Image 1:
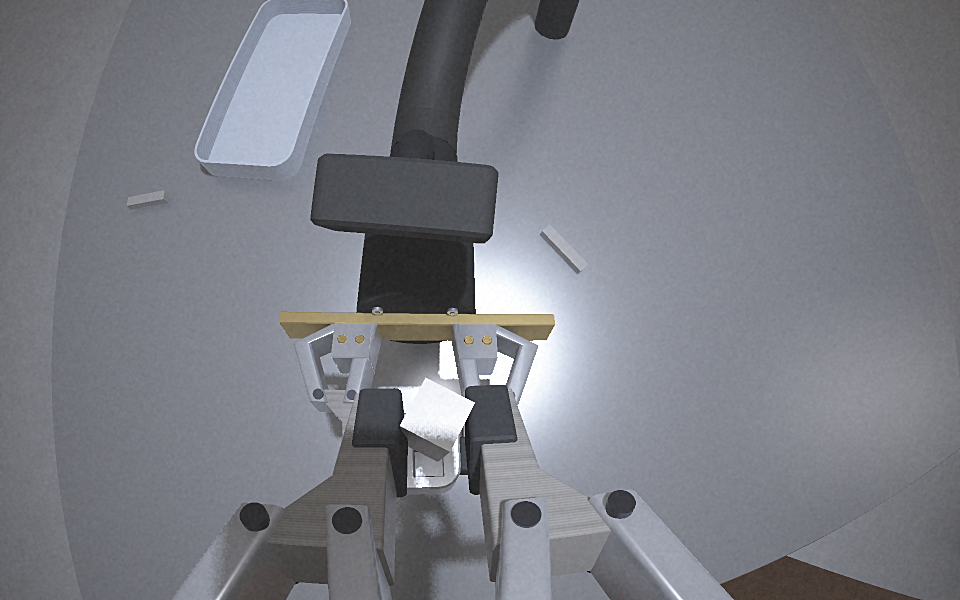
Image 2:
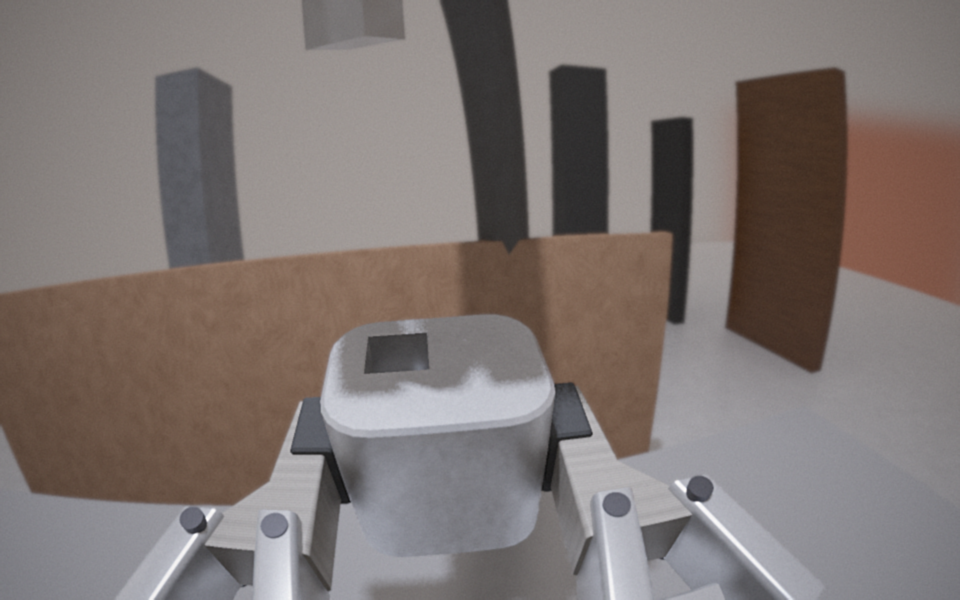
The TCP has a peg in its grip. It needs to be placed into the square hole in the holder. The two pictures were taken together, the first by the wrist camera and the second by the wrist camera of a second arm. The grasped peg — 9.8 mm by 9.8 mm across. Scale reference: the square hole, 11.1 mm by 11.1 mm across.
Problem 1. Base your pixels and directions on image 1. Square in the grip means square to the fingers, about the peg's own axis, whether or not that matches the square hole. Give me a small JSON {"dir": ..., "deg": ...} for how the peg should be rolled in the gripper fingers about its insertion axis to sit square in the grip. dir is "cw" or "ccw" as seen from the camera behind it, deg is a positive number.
{"dir": "ccw", "deg": 29}
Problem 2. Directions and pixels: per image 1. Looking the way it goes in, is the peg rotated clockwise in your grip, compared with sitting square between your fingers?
Yes
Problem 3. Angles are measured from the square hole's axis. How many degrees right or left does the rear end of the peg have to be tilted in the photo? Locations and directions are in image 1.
3° left.
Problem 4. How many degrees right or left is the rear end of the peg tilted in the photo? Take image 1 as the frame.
3° right.
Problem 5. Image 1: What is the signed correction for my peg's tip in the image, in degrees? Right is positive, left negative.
3°
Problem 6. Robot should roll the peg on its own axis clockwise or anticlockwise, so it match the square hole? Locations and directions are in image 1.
anticlockwise
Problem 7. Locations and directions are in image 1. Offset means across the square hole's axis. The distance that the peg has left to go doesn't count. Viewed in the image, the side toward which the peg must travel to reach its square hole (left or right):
Left
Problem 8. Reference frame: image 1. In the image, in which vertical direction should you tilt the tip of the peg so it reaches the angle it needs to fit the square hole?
Down
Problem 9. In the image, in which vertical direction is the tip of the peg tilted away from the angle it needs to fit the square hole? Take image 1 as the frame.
Up
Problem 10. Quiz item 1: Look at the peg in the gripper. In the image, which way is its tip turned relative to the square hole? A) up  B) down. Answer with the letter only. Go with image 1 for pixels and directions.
A
